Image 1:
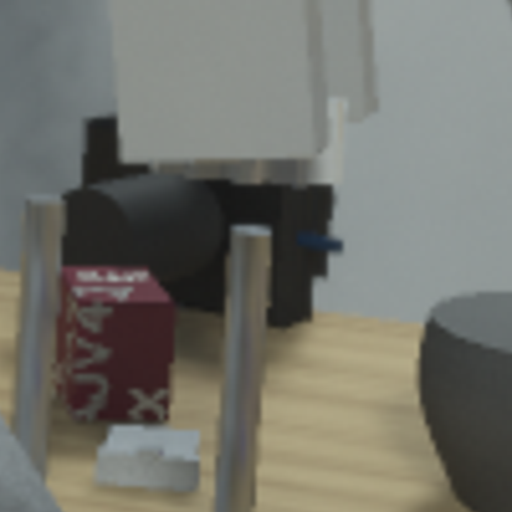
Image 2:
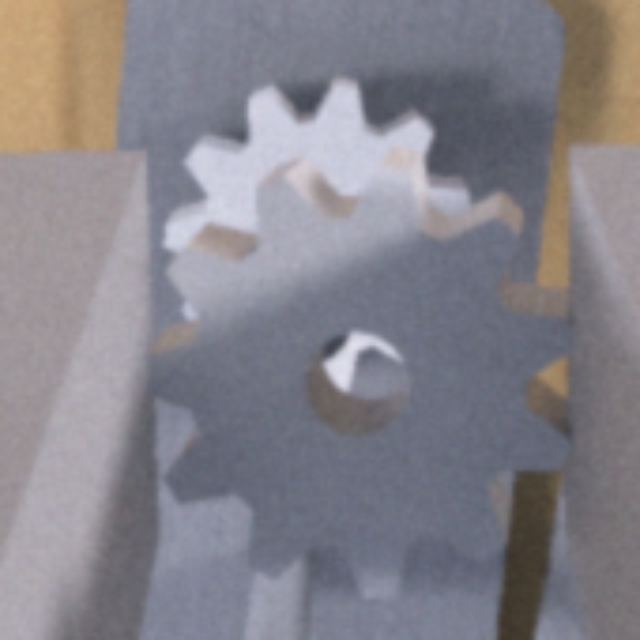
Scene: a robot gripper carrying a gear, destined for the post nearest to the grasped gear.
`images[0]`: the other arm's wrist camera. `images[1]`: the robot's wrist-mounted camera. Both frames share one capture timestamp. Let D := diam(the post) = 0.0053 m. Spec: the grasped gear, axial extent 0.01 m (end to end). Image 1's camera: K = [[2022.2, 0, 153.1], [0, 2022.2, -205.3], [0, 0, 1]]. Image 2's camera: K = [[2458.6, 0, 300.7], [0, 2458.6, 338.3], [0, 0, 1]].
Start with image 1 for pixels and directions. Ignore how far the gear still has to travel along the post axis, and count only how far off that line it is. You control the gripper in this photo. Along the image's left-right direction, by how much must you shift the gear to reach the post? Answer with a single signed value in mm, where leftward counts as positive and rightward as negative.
-1 mm

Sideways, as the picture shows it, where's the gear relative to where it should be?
Too far left

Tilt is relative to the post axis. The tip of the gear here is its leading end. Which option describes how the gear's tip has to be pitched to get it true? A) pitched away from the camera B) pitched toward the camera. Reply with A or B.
A

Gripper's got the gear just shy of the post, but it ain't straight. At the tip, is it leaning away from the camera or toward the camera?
Toward

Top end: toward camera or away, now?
away

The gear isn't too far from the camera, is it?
No, it isn't.
